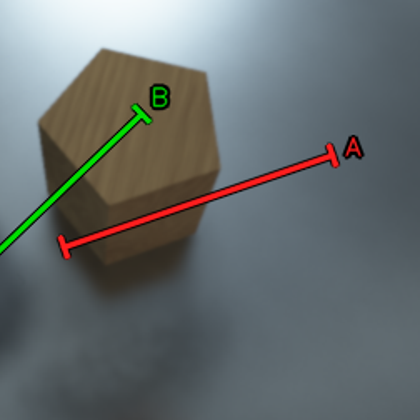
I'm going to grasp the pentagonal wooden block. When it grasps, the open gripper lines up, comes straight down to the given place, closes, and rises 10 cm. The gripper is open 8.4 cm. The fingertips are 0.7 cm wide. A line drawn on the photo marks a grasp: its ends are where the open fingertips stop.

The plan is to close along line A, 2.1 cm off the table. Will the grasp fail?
Yes.
